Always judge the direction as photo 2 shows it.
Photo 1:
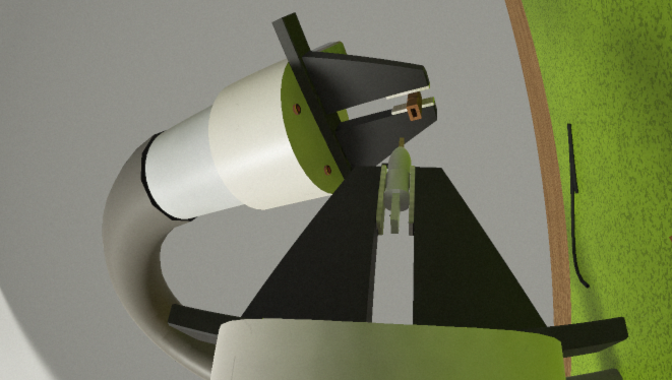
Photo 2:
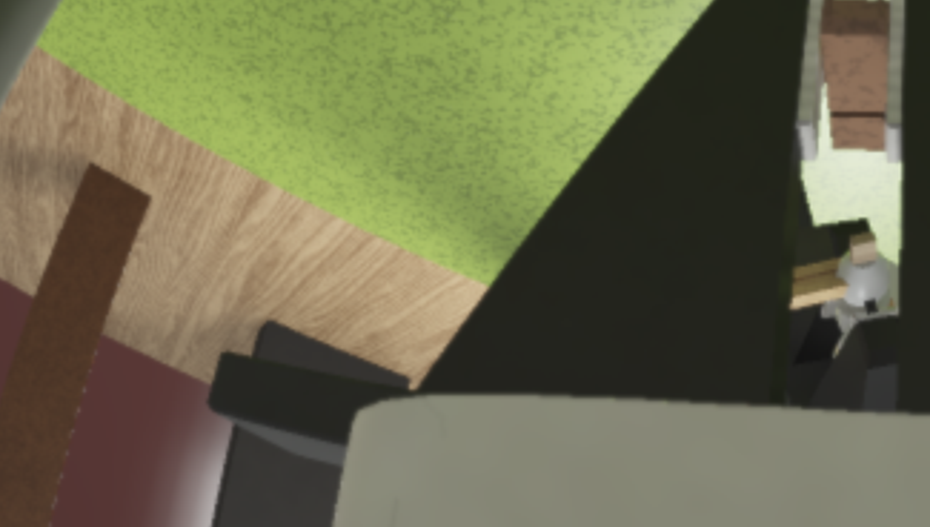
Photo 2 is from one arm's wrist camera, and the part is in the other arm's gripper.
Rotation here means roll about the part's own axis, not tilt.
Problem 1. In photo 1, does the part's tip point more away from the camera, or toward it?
away
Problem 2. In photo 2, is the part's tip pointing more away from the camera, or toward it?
toward
